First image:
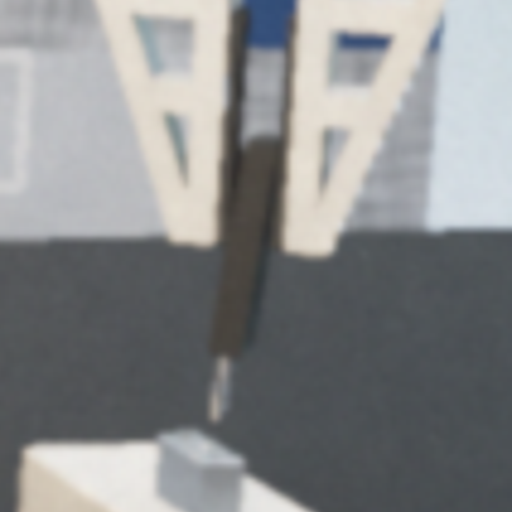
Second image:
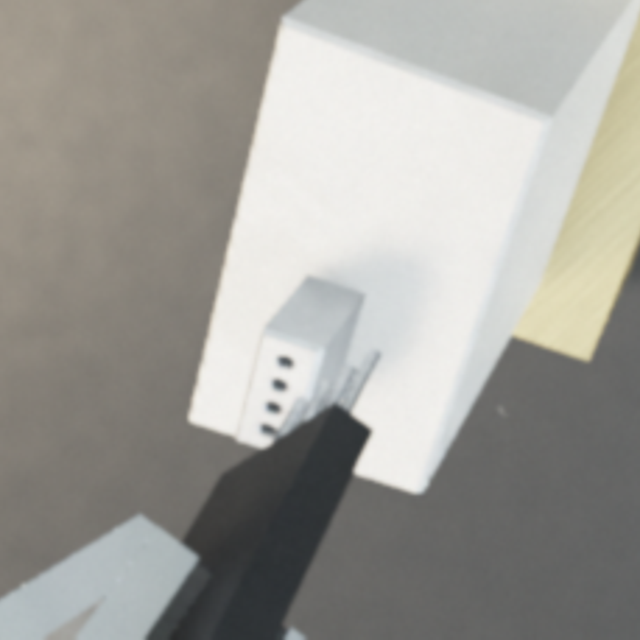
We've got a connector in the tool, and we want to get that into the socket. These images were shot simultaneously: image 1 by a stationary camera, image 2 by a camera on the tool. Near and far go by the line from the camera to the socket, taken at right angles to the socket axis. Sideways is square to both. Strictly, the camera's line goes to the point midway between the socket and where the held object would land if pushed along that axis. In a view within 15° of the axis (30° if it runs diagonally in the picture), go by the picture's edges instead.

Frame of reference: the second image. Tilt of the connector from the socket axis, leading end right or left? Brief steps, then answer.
Leading end at (337, 377)
20 mm back along its center line: (207, 620)
If it were straight, that would be at (170, 610)
The difference has a component of 36.7 px right
At about 17.15 px/mm, that's 36.7 / 17.15 = 2.1 mm
Its tail end leans asin(2.1 / 20) = 6° that way, so its leading end points left
=> left
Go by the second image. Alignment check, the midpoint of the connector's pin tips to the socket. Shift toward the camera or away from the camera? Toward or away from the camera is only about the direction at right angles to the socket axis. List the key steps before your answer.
The second image: leading end at (337, 377), socket at (275, 397)
The first image: leading end at (219, 413), socket at (201, 446)
Let g be the gap along the axis, d the offset away from the second image's camera, and s the offset to the right in the second image
s ≈ 2.8 mm
In the second image it looks -3.1 mm out along the axis: 0.78 g + 0.63 d - 0.01 s = -3.1
In the first image it looks 3.6 mm out along the axis: 0.97 g - 0.22 d + 0.04 s = 3.6
Solving: g = 1.9 mm, d = -7.3 mm
=> away
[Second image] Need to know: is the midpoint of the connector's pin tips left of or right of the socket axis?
right
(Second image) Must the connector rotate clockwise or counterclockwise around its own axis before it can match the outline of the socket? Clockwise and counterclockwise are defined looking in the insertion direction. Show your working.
Across its leading end, its midline runs from (332, 373) to (343, 381)
Matched to the socket, that would run from (330, 375) to (345, 379)
So it's rolled about 31° clockwise
=> counterclockwise
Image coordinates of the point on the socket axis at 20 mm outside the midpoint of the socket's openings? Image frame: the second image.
(100, 624)
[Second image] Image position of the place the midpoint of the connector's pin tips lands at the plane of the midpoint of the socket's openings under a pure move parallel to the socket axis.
(350, 359)
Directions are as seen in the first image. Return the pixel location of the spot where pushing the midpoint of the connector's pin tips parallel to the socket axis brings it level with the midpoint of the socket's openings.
(217, 431)
